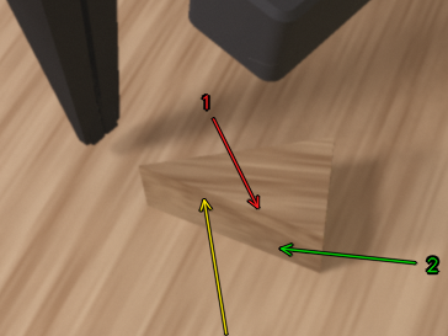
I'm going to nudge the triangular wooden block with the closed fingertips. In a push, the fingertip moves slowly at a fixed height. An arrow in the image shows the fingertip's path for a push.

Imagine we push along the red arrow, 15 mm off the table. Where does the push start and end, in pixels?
From [213, 118] to [257, 207]

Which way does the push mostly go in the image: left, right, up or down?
down

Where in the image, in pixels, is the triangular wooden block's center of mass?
[265, 198]

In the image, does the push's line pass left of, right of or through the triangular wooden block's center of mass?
Left of it

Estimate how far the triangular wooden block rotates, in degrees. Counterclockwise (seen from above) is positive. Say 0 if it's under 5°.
41
